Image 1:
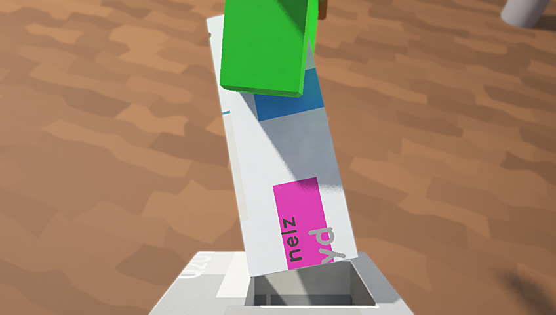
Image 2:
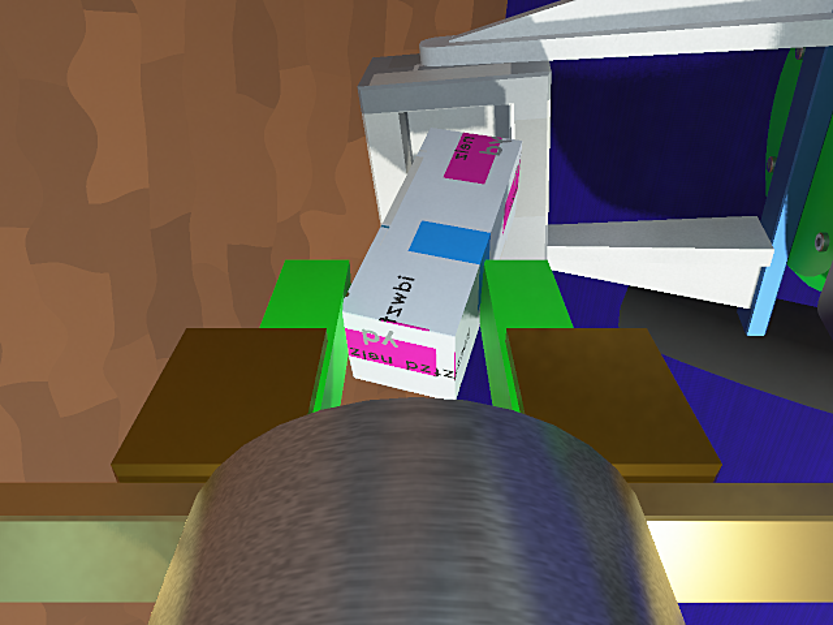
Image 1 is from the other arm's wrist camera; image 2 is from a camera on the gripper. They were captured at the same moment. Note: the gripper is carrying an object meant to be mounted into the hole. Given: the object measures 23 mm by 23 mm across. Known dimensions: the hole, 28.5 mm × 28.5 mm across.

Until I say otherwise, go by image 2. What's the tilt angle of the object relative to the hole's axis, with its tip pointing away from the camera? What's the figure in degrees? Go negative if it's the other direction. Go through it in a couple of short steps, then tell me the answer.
If it were straight, the object would be seen about 26° from end-on
It's seen about 40° from end-on
Its back end leans 40 - 26 = 14° further from the camera, so its tip points nearer to the camera
So: -14

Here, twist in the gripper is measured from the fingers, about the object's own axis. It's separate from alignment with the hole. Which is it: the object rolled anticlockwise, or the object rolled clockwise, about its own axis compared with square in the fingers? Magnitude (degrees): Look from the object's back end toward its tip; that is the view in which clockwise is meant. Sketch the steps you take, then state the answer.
Across its tip, its midline runs from (432, 165) to (518, 178)
Square in the fingers, that would run from (432, 163) to (518, 180)
So it's rolled about 3° anticlockwise
So: 3° anticlockwise

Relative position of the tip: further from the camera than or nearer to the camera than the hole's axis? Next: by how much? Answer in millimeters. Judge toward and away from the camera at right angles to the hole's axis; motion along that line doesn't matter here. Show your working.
Image 2: tip at (474, 171), hole at (457, 161)
Image 1: tip at (306, 261), hole at (305, 280)
Let g be the gap along the axis, d the offset away from image 2's camera, and s the offset to the right in image 2
s ≈ 4.7 mm
In image 2 it looks 2.2 mm out along the axis: 0.42 g + 0.91 d - 0.03 s = 2.2
In image 1 it looks 4.3 mm out along the axis: 0.93 g + 0.03 d - 0.37 s = 4.3
Solving: g = 6.5 mm, d = -0.4 mm
So: 0.4 mm nearer

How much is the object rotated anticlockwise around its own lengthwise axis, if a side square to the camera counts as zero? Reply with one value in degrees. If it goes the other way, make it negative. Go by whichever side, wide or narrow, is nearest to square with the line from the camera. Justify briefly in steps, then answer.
Across its tip, its midline runs from (432, 165) to (518, 178)
Square to the camera, that would run from (433, 155) to (516, 188)
So it's rolled about 16° anticlockwise
So: 16

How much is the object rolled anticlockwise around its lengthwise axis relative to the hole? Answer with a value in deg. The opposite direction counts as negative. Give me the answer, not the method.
-6

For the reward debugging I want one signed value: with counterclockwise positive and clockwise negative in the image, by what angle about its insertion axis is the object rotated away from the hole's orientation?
-6°

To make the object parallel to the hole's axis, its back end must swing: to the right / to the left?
Right

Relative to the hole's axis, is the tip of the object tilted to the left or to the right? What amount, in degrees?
11° right
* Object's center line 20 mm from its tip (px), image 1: (290, 180)
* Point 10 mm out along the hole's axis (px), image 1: (306, 241)
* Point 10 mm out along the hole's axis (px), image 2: (455, 178)
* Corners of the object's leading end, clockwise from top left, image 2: (430, 127), (522, 140), (515, 212), (433, 198)
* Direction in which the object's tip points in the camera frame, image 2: [0.30, -0.75, 0.59]
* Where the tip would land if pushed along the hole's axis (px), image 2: (475, 160)
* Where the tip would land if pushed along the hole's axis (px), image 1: (306, 287)
